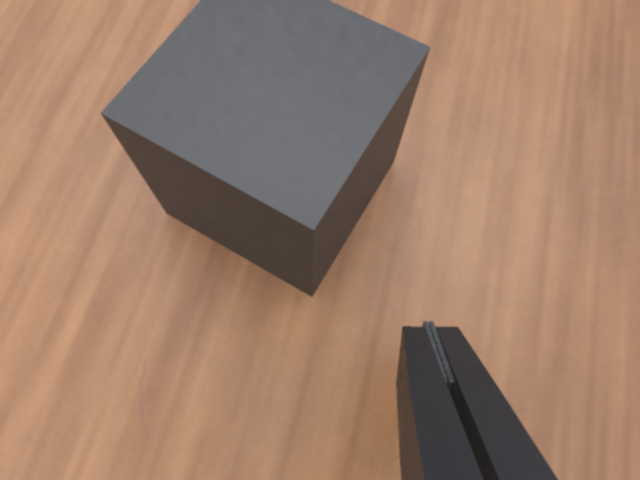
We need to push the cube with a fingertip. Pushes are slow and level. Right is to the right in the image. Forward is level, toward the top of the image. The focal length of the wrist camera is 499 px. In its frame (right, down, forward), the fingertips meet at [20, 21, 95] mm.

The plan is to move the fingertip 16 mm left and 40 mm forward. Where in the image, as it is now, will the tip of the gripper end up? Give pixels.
[338, 162]

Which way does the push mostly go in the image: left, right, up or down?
up

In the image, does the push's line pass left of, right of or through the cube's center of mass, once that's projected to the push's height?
Right of it

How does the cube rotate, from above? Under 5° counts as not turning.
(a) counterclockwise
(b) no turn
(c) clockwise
a
